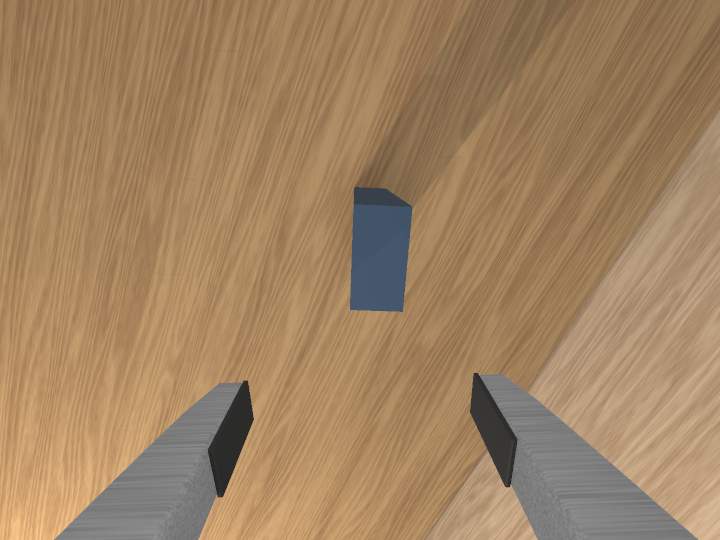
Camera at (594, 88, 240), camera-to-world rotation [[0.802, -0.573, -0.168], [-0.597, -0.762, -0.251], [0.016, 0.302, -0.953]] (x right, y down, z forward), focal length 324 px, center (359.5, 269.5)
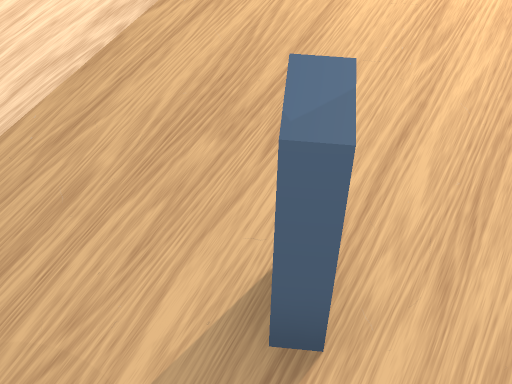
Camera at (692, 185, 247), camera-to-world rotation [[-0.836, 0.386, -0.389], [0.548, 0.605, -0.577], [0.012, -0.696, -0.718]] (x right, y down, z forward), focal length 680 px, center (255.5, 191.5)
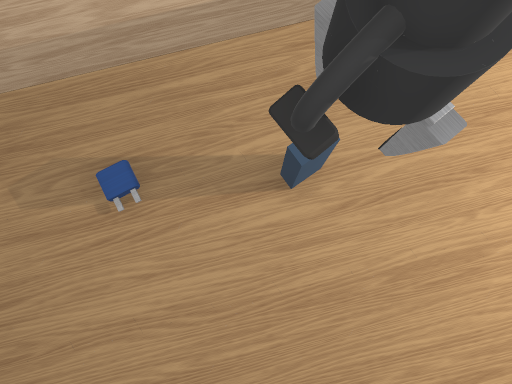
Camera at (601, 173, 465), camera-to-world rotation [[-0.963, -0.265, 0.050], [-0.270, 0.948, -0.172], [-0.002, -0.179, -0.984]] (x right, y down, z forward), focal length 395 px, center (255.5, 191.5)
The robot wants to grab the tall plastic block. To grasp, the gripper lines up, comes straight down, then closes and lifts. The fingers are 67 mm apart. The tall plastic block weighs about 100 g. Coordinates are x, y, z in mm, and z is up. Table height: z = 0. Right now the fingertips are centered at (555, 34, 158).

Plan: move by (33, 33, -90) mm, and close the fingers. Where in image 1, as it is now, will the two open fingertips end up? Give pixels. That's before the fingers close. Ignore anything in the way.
(306, 209) and (433, 205)

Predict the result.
It's held firmly, and lifts cleanly.
